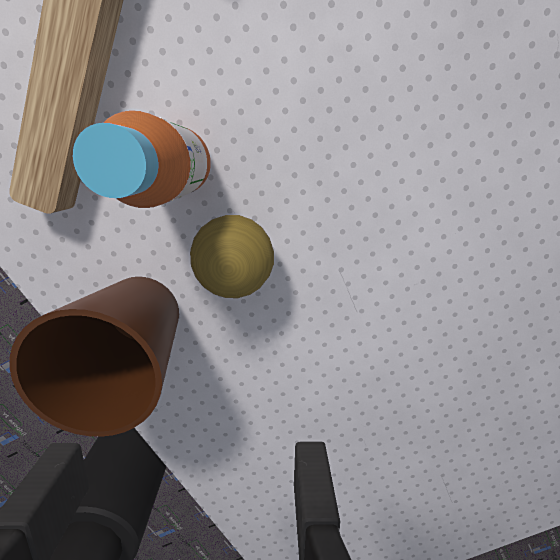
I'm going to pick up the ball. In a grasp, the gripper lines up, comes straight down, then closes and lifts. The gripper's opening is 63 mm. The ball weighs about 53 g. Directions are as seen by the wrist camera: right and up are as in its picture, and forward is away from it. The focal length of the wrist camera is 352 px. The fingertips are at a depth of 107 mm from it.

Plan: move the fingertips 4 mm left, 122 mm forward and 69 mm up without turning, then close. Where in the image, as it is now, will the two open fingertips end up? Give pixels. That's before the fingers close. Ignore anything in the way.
[184, 260] and [281, 261]

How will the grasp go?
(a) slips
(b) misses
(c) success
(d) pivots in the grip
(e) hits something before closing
c
